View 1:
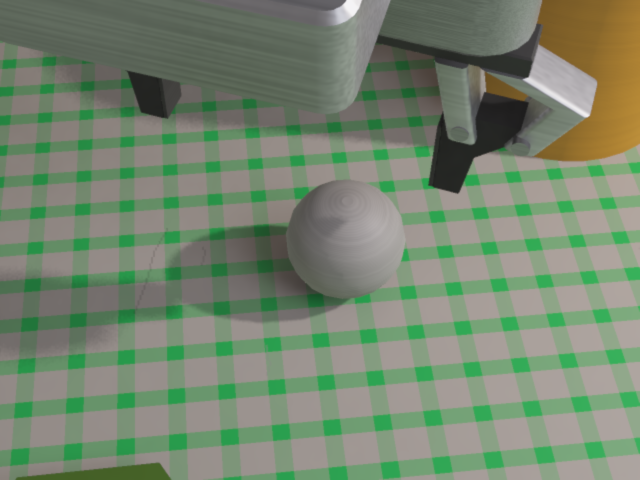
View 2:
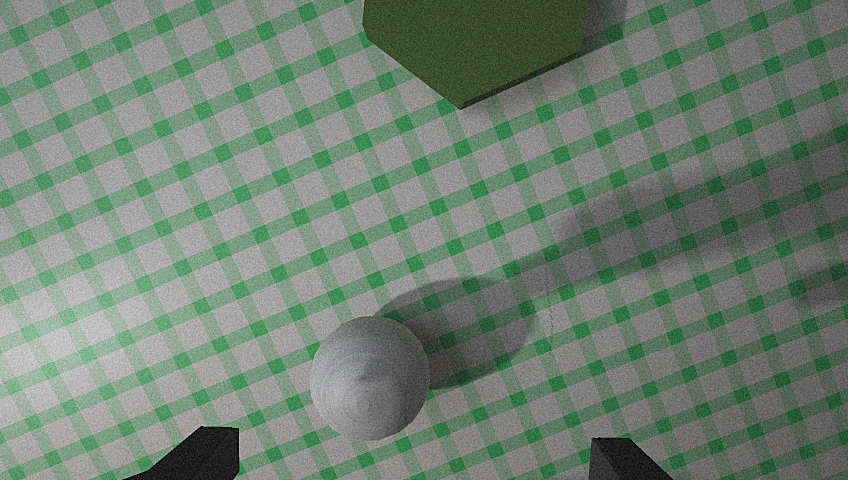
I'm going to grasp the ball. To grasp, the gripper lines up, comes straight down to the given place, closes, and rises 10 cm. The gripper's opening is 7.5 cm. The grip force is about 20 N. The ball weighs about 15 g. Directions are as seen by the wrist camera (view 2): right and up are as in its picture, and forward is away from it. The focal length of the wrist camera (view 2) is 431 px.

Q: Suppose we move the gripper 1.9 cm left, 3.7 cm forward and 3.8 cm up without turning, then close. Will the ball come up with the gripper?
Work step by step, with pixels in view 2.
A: Open fingertips: (229, 263) and (479, 270)
Their height above the table: 1.7 cm
Way in: clear.
Between the pads: nothing. They close 1.0 cm to the side of it.
Answer: No

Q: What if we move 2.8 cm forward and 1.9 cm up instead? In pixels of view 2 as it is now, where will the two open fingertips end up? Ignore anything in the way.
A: (283, 331) and (550, 339)

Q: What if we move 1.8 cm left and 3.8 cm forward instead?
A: (236, 387) and (483, 394)

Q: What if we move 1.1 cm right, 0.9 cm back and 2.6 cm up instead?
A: (275, 335) and (663, 346)
